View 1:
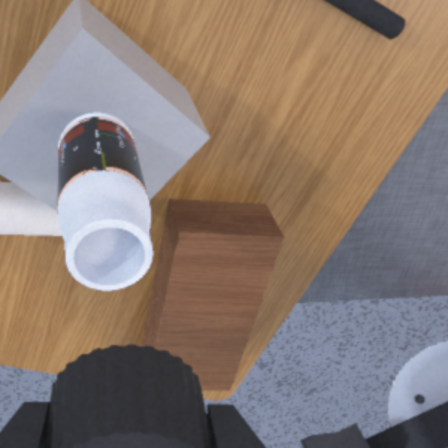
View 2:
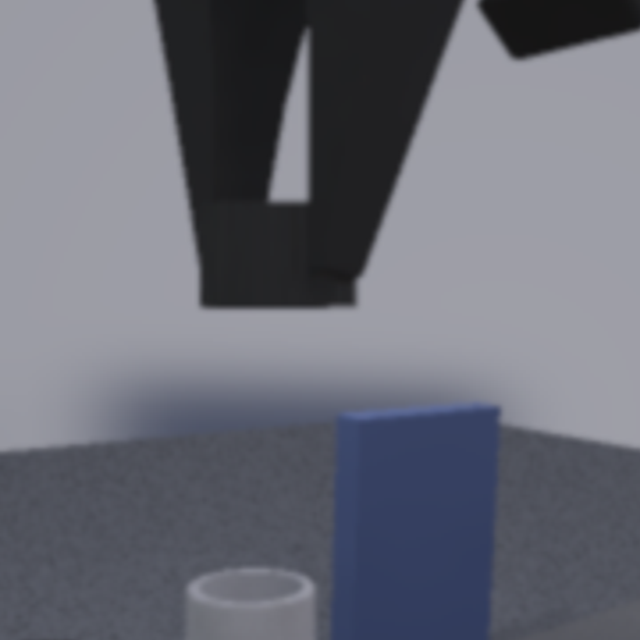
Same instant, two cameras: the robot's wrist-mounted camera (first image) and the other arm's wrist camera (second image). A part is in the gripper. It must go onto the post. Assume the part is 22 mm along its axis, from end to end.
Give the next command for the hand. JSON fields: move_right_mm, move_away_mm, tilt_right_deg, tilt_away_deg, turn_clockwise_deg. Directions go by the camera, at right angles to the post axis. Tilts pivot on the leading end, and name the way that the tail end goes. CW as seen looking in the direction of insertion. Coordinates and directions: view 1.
{"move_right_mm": -0.1, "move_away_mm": 6.7, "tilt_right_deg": 4, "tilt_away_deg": 0, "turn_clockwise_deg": 0}
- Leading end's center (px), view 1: (126,396)
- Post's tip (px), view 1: (109,257)
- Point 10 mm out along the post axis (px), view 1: (111,276)
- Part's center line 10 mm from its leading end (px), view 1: (127,433)
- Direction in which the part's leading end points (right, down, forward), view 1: [-0.03, -0.63, 0.77]
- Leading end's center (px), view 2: (279,308)
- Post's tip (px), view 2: (251,586)
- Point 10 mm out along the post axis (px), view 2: (252,544)
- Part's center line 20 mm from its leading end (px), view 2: (277,218)
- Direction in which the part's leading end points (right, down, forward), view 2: [0.00, 0.99, 0.11]
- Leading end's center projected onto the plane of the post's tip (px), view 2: (274,580)
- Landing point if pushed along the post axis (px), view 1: (107,240)

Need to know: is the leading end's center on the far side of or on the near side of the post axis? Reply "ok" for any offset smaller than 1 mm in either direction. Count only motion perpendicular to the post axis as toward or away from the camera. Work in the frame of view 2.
Far side

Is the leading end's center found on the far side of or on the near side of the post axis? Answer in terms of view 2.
Far side
